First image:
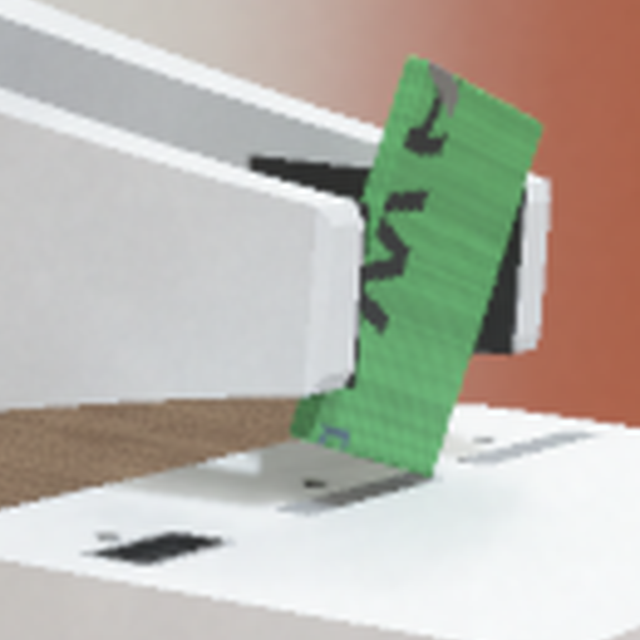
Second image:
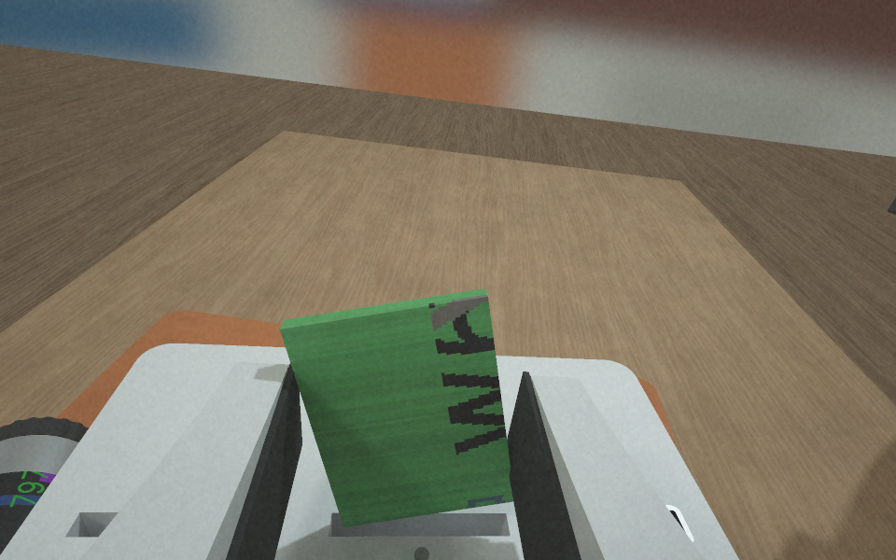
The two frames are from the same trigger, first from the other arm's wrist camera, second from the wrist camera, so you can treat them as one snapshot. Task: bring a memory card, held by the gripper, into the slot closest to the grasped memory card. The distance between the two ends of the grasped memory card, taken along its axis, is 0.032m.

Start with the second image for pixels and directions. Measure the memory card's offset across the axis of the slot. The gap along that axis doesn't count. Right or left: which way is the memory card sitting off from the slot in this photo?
right

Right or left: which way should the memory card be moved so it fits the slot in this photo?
left

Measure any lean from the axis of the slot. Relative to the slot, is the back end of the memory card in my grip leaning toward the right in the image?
No

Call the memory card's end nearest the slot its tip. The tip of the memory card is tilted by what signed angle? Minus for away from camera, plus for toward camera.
+6°
